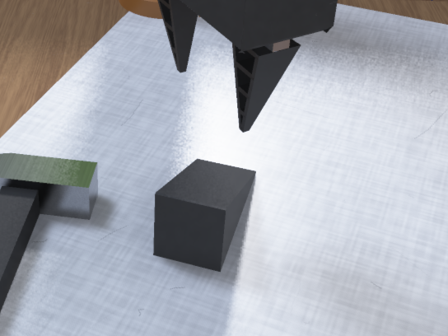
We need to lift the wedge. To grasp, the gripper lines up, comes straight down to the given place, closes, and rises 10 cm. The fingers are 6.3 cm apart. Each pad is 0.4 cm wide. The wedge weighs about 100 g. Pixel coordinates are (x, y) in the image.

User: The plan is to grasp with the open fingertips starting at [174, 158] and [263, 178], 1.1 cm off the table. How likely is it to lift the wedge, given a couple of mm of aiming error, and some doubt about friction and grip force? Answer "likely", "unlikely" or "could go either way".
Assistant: could go either way
